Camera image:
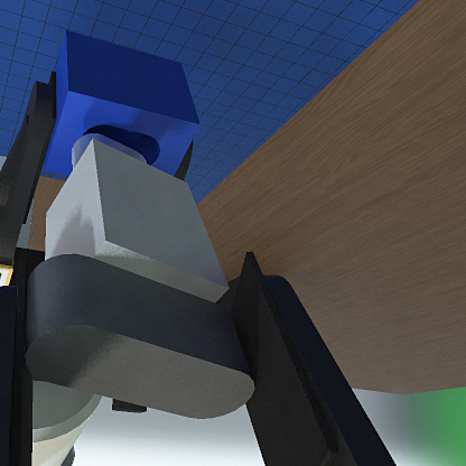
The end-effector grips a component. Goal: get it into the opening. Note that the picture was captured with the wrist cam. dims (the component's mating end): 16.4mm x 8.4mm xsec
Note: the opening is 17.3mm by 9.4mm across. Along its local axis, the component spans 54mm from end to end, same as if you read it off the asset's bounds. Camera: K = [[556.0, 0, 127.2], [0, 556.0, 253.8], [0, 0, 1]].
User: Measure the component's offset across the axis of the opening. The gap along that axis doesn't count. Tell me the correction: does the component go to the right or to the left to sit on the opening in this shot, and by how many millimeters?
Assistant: To the right, 2.5 millimeters
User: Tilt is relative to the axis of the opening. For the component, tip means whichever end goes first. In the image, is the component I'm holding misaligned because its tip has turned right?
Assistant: No
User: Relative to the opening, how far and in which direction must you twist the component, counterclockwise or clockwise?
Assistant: Twist it 13° counterclockwise.
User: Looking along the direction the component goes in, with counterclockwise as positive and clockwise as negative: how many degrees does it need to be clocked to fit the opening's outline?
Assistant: 13°
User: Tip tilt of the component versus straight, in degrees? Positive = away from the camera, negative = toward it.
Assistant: +6°
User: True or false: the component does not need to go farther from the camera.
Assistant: False
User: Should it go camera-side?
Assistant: No.
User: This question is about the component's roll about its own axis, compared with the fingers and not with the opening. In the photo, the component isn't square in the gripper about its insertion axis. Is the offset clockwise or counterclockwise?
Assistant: Clockwise
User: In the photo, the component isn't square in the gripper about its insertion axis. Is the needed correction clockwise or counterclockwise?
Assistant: Counterclockwise
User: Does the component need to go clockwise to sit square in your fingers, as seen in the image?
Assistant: No
